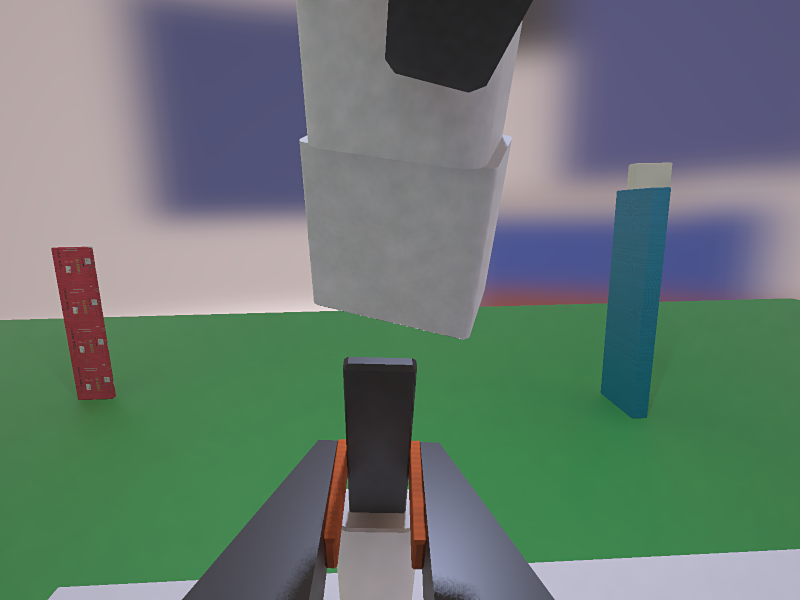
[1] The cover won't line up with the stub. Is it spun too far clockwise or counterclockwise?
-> It's spun 19° too far clockwise.

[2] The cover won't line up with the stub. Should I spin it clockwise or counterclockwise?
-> Spin it 19° counterclockwise.

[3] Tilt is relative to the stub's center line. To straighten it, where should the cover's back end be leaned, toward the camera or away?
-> It should be leaned away from the camera.

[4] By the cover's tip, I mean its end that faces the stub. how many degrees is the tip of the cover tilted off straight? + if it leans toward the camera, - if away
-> -2°

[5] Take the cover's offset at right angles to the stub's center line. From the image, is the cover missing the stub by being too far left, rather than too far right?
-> No

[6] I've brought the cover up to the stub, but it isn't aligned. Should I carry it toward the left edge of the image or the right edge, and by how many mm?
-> The left edge, 3 mm
